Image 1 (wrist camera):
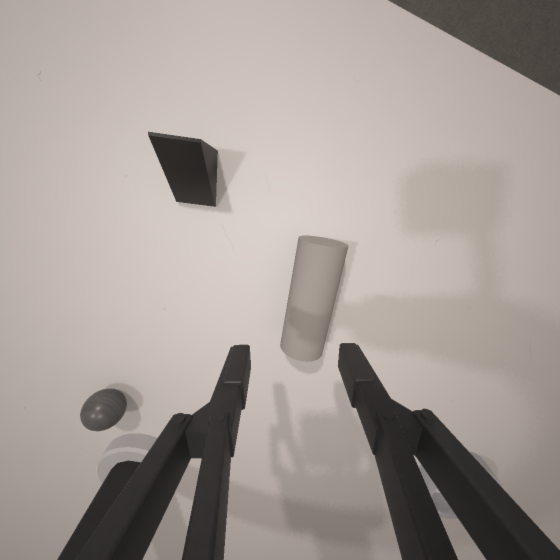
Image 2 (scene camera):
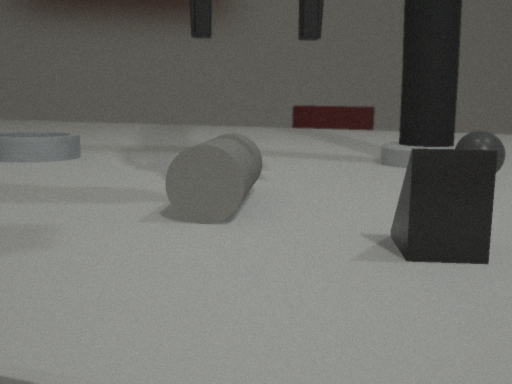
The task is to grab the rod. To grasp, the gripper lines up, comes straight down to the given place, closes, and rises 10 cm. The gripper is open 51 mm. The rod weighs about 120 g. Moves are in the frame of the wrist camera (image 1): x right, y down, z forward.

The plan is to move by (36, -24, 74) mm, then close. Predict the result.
A finger hits the rod on the way in.

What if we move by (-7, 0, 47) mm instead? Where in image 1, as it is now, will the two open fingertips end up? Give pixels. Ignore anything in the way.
(249, 337) and (315, 336)

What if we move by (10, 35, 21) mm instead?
(270, 399) and (346, 398)

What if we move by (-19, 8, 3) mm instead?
(218, 367) and (304, 366)

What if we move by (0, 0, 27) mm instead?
(255, 344) and (329, 343)
